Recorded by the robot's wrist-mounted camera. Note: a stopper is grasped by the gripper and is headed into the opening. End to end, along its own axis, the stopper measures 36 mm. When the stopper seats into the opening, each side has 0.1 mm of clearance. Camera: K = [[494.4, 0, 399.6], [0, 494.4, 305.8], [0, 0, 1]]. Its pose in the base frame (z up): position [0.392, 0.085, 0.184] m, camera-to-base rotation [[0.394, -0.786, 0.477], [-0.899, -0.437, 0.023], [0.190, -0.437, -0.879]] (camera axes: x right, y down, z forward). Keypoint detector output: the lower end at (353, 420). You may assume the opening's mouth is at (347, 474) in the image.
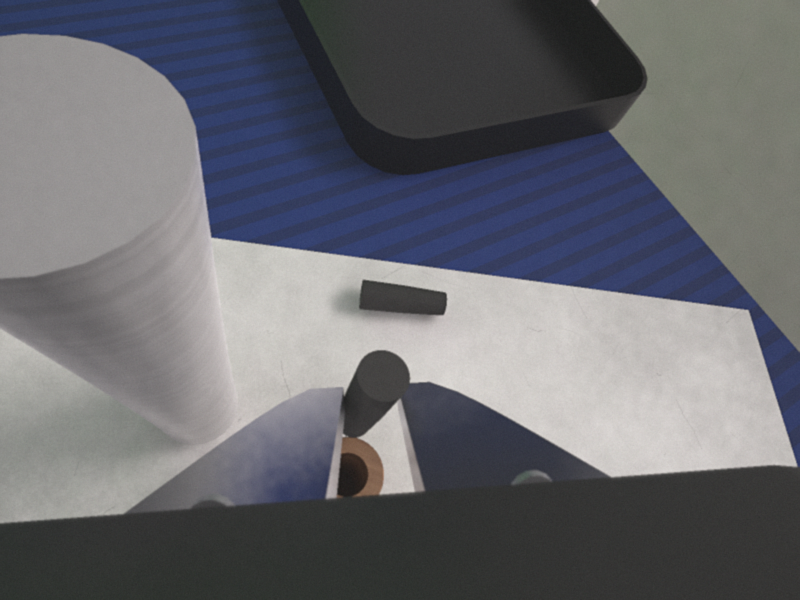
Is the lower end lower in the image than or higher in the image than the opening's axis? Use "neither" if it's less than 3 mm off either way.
higher
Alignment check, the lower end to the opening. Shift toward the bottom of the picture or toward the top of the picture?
down
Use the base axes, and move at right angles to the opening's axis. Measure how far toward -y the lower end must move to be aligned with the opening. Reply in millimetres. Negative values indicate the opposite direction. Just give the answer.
5.1
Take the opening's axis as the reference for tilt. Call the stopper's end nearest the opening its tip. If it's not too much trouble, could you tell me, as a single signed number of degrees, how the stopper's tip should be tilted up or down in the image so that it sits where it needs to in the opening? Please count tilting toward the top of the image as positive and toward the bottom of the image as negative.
+4°
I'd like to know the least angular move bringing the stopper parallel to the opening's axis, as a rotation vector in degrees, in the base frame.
[-3, -5, 0]
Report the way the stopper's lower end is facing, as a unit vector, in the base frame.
[-0.09, 0.05, -0.99]
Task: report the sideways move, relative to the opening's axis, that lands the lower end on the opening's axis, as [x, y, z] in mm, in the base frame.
[-13.2, -5.1, 0.0]
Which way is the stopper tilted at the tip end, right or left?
Left
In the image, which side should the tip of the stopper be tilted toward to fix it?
Right
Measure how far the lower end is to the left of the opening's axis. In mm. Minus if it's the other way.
-0.6
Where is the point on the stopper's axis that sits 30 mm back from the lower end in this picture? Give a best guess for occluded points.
(378, 383)
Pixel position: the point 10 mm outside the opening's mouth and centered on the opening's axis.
(350, 469)
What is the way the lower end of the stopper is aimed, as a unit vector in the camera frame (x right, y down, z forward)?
[-0.27, 0.48, 0.83]
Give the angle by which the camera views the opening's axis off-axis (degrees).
9°
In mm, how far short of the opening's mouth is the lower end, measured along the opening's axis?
Unclear when looking along the axis: roughly 3 to 19 mm. A look from the side would settle it.
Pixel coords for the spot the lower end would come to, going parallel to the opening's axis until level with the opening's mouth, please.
(351, 425)
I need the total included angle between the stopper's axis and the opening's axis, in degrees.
6°
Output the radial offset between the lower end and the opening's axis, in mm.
14.2 mm
